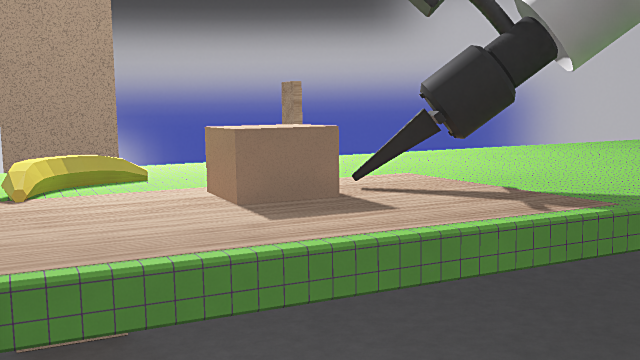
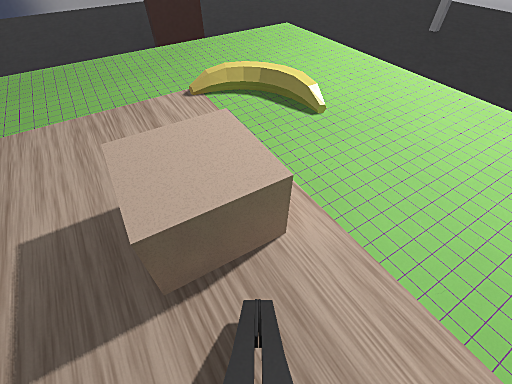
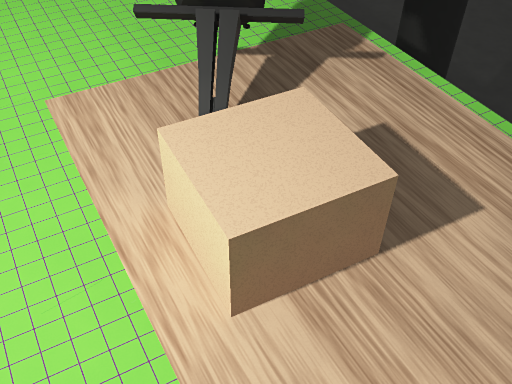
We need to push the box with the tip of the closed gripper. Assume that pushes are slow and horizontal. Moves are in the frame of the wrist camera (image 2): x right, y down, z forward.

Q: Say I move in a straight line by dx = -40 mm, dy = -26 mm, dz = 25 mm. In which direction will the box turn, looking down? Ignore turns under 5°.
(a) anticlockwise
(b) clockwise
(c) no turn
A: b
